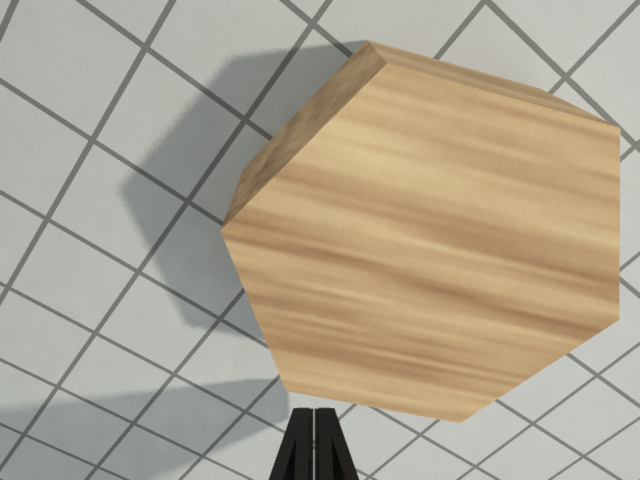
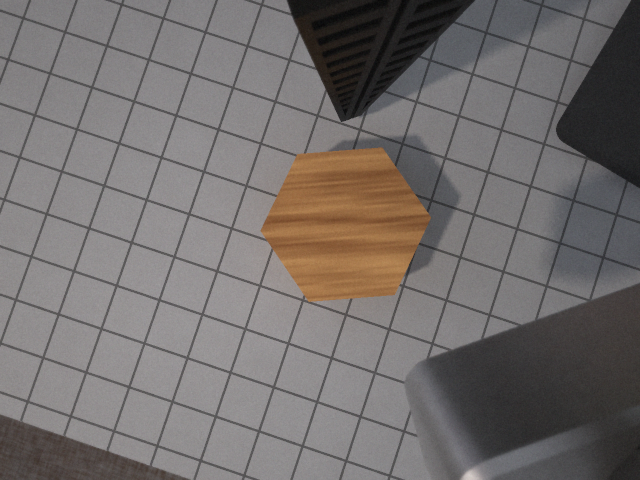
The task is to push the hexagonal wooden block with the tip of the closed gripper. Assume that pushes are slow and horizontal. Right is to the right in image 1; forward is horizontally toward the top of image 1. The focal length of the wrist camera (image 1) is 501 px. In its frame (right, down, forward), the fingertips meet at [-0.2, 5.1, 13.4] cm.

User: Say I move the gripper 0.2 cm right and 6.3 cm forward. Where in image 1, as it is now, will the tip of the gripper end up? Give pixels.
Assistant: [320, 215]

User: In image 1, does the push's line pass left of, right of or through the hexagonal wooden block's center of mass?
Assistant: Left of it

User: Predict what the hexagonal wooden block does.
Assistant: It slides, and turns clockwise by about 30° (seen from above).
